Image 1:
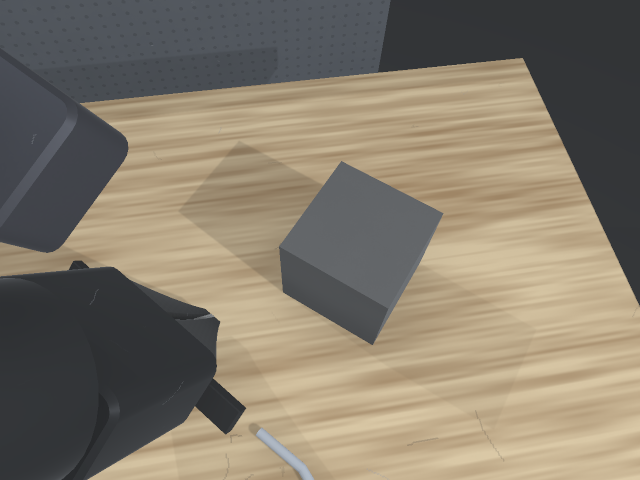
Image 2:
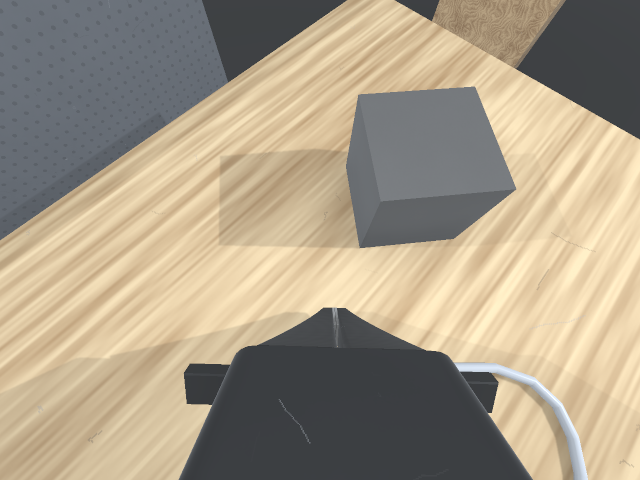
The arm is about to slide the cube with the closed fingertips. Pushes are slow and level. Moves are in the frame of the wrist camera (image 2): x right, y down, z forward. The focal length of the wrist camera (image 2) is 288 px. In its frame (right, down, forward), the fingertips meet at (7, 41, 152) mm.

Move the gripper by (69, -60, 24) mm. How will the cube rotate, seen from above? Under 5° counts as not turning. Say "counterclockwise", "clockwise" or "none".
counterclockwise

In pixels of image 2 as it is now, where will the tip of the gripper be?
(445, 208)
